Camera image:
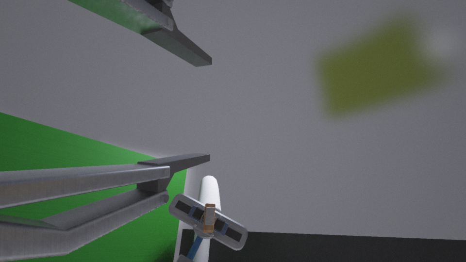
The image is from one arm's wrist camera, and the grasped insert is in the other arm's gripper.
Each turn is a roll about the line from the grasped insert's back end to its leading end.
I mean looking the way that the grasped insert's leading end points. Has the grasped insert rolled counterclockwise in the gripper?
No
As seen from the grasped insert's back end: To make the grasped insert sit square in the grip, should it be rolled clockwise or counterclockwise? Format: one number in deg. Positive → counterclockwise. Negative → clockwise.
24
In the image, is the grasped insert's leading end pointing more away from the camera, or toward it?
Toward
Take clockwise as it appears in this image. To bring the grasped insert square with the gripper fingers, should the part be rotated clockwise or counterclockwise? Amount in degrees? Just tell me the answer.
Clockwise, 24 degrees
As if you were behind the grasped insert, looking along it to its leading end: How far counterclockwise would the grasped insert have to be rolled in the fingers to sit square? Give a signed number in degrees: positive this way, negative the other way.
24
